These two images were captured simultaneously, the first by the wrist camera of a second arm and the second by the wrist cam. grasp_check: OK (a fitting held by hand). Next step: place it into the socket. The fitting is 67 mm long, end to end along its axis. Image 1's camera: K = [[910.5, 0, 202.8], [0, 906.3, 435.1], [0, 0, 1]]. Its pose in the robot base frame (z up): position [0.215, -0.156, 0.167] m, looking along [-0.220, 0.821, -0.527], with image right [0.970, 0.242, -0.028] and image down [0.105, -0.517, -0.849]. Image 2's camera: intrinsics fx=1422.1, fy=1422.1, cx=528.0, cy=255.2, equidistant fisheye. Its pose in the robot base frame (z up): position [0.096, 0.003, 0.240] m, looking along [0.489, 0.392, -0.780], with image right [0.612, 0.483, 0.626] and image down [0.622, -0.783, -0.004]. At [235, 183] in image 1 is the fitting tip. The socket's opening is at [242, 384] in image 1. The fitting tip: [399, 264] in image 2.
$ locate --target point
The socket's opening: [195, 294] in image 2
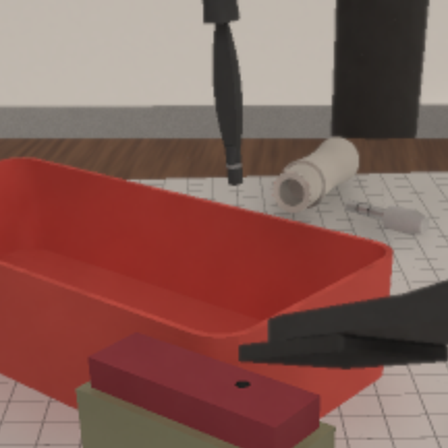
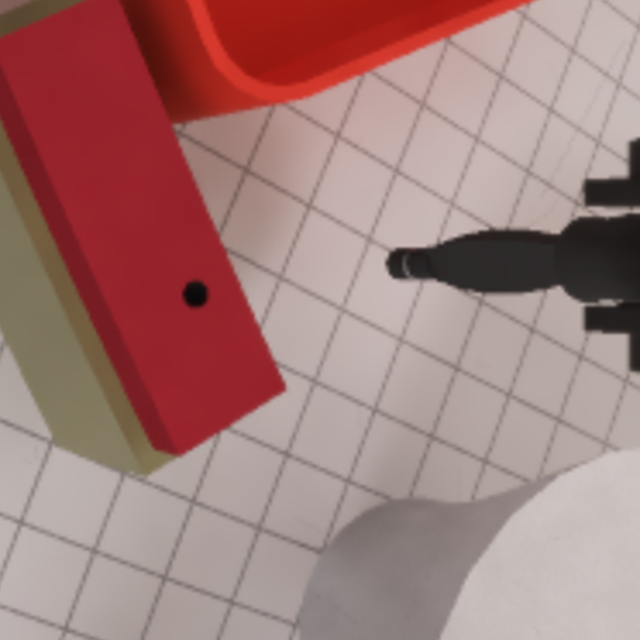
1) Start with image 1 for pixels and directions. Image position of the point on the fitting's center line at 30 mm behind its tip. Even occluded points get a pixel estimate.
[224, 52]

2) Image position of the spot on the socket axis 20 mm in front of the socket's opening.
[242, 316]

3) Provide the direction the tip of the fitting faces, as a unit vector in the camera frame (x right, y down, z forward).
[0.10, 0.83, 0.54]

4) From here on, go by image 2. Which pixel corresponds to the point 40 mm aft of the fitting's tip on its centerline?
[610, 258]

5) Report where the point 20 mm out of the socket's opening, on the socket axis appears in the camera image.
[258, 297]

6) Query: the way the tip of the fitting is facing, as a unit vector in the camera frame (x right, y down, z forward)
[-0.56, 0.02, 0.83]

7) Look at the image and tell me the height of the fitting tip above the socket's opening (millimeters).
53.4 mm

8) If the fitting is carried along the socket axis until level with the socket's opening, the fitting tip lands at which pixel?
[199, 263]

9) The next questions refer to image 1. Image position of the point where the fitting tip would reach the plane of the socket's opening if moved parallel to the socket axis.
[237, 376]

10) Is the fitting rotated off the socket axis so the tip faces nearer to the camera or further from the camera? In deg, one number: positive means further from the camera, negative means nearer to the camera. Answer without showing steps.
1

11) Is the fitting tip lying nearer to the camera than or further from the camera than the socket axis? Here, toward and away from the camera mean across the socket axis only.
Further

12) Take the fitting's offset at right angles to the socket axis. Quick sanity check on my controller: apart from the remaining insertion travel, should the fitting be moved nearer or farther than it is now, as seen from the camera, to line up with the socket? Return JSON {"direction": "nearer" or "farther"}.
{"direction": "nearer"}

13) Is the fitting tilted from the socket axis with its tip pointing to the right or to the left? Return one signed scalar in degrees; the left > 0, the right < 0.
-4

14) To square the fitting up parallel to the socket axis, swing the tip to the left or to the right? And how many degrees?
Left, 4 degrees
